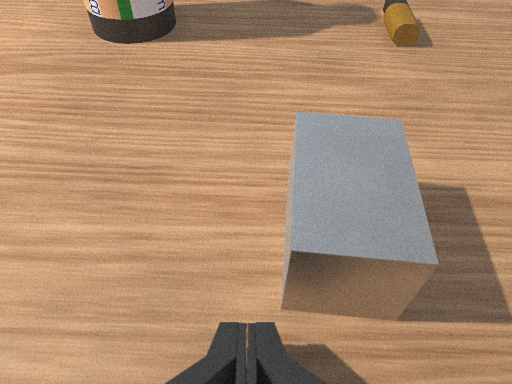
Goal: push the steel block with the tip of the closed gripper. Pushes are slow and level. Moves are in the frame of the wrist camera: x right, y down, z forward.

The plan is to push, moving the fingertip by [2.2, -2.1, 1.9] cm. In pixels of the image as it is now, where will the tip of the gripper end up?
[314, 263]

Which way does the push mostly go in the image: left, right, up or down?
up

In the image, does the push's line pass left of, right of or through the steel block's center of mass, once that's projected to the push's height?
Through it

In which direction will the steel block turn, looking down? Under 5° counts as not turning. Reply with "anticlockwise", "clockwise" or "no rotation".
no rotation
